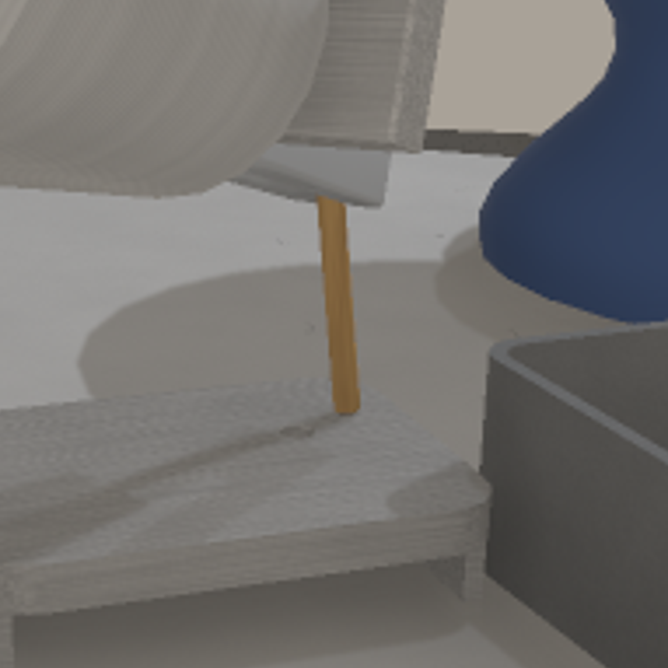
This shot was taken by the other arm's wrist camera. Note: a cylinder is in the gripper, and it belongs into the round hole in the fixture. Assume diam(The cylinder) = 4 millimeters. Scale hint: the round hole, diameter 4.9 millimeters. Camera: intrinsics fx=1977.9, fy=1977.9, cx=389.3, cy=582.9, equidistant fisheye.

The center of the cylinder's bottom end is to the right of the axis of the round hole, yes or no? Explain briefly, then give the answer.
Tip at (347, 410), round hole at (297, 431)
Gap along the axis ≈ 0.3 mm
Pushed straight in, it lands at (347, 412)
Its miss has a component of 49.2 px to the right
Scale that way ≈ 6.82 px/mm
Offset = 49.2 / 6.82 = 7.2 mm
Final answer: yes
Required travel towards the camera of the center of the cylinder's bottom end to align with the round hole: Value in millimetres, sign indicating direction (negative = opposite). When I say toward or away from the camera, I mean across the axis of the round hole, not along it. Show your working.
Tip at (347, 410), round hole at (297, 431)
Gap along the axis ≈ 0.3 mm
Pushed straight in, it lands at (347, 412)
Its miss has a component of 21.0 px further from the camera
Scale that way ≈ 2.42 px/mm
Offset = 21.0 / 2.42 = 8.7 mm
Final answer: 8.7
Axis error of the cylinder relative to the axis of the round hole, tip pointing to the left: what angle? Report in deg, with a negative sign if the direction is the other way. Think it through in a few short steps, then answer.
Tip at (347, 410)
30 mm back along its center line: (332, 215)
If it were straight, that would be at (357, 215)
The difference has a component of 25.0 px to the left
At about 6.97 px/mm, that's 25.0 / 6.97 = 3.6 mm
Its top leans asin(3.6 / 30) = 7° that way, so its tip points to the right
Final answer: -7
